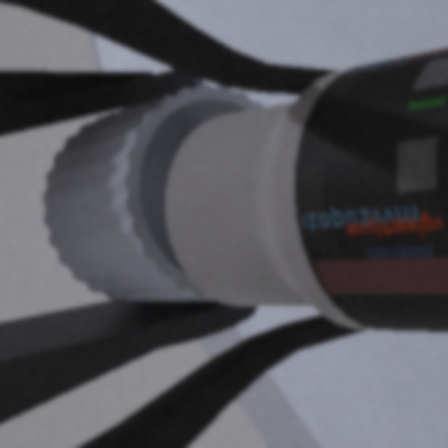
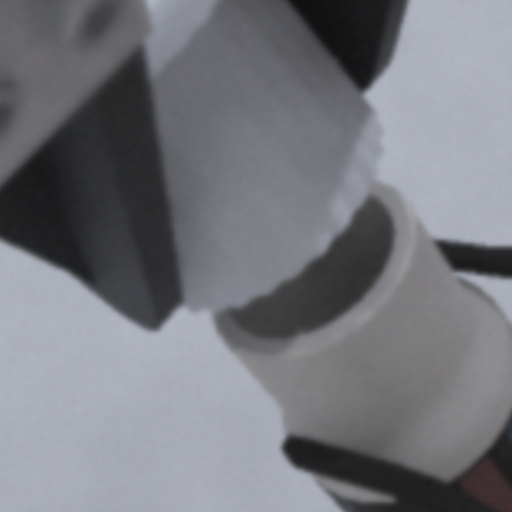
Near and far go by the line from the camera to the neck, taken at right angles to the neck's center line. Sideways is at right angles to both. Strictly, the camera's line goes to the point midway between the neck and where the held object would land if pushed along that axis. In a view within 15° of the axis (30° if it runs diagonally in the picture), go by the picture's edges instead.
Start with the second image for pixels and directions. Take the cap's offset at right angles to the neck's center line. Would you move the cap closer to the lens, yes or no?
Yes
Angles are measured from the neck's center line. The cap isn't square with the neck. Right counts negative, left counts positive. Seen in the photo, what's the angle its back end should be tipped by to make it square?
-6°
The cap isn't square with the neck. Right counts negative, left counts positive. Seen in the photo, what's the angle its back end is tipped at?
6°
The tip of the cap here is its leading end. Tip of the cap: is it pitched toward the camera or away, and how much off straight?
Toward, 5°
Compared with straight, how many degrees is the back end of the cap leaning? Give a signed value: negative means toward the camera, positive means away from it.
+5°
